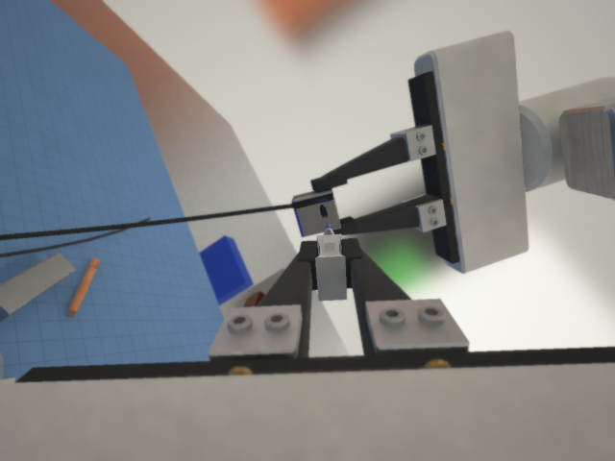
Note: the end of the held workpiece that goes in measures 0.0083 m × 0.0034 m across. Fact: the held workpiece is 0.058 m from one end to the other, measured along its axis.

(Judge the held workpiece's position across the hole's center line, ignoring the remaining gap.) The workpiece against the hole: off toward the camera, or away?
away

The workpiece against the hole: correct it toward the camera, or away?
toward the camera

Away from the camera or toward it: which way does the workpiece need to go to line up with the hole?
toward

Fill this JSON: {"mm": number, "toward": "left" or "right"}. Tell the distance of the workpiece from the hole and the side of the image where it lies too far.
{"mm": 2.6, "toward": "right"}

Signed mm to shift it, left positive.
2.6 mm

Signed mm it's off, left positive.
-2.6 mm

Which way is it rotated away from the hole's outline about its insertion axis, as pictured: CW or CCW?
CW
